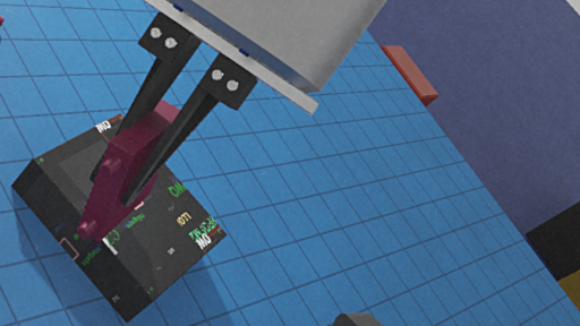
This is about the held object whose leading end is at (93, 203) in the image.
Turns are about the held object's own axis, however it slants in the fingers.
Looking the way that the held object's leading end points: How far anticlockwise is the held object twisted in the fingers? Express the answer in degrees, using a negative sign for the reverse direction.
-6.1
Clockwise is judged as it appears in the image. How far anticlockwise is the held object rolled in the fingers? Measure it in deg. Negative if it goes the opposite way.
6.1
